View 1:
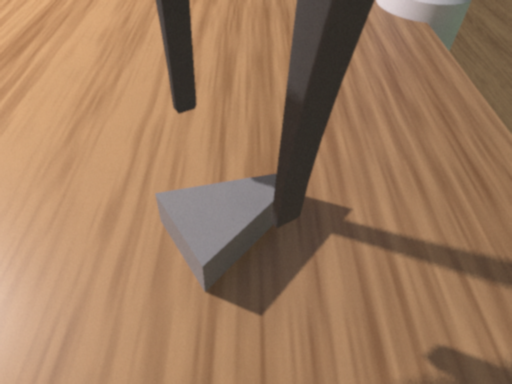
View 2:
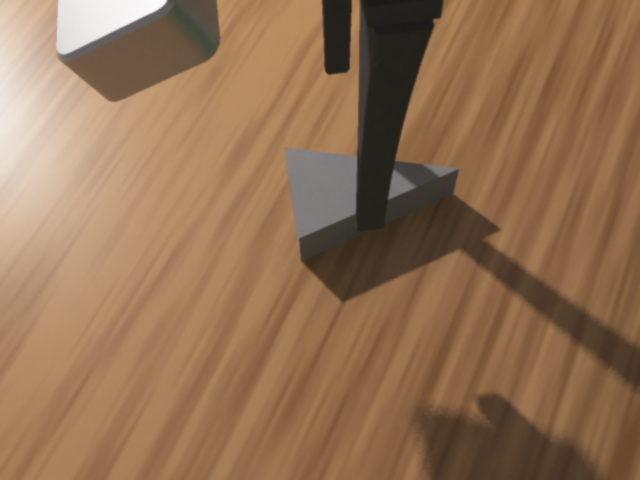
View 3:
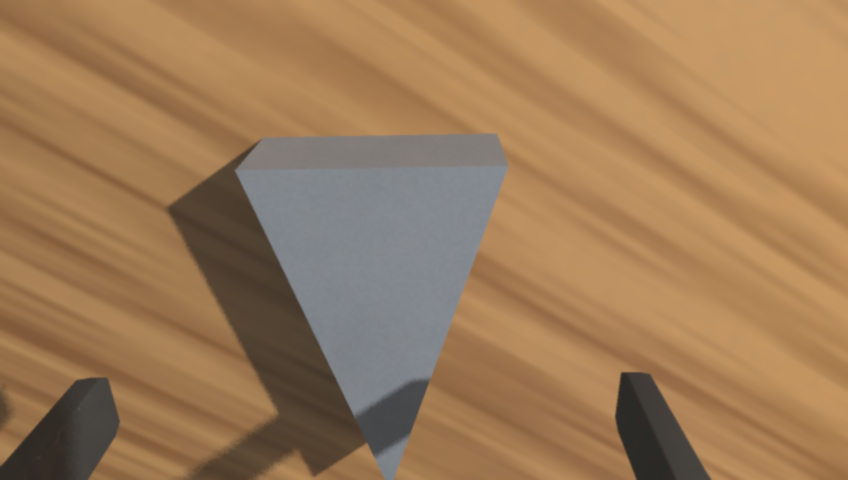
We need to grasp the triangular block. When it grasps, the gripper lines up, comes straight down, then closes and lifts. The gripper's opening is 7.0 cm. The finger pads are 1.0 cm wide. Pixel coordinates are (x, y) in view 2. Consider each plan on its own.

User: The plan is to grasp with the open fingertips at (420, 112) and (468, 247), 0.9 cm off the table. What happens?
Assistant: It's held firmly, and lifts cleanly.

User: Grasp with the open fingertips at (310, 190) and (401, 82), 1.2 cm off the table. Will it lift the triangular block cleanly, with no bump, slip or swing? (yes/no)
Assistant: no

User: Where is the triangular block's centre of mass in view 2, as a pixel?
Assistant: (347, 196)

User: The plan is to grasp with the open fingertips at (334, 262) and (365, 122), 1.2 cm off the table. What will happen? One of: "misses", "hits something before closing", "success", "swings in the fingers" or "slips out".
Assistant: success

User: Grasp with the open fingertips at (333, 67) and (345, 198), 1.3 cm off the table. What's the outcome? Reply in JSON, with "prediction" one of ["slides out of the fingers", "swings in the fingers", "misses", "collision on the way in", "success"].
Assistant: {"prediction": "collision on the way in"}

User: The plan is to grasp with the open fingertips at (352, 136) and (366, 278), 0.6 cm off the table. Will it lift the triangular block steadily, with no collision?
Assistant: Yes

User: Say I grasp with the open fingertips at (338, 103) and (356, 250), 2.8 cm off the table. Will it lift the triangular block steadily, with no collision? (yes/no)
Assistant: no

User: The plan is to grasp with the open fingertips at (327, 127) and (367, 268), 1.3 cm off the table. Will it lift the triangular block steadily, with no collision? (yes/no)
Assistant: yes

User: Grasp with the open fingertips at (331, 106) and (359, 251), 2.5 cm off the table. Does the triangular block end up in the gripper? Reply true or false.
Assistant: false
